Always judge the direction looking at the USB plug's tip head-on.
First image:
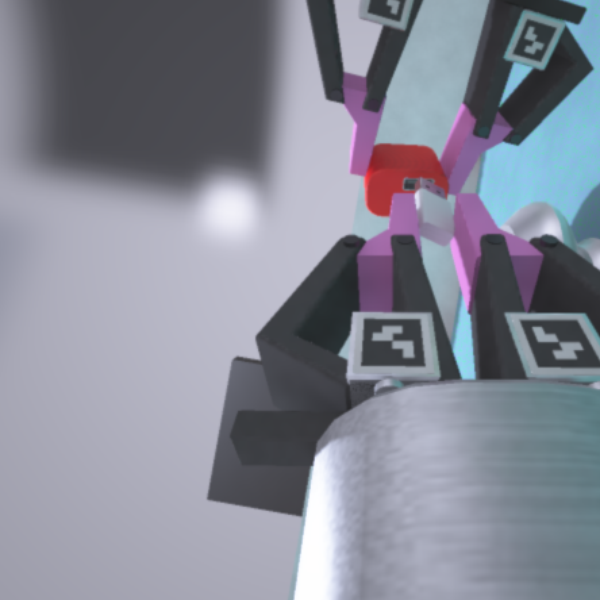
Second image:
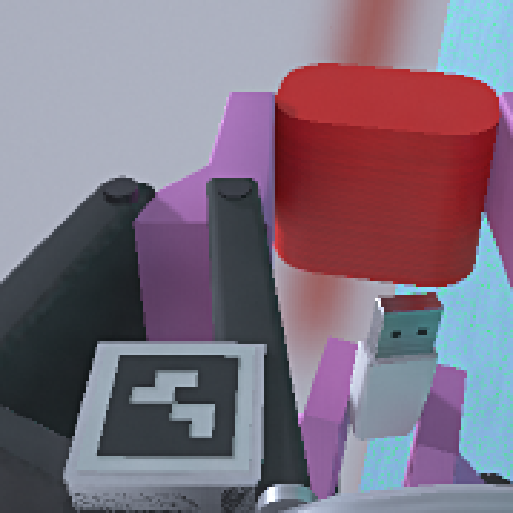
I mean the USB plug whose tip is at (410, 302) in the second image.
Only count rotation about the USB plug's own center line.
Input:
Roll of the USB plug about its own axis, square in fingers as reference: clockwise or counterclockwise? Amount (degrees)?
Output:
counterclockwise, 29 deg

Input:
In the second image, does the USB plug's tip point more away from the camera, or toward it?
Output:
toward

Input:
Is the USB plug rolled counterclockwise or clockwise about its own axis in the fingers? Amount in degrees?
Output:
counterclockwise, 29 deg

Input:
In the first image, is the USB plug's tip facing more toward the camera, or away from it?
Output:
away
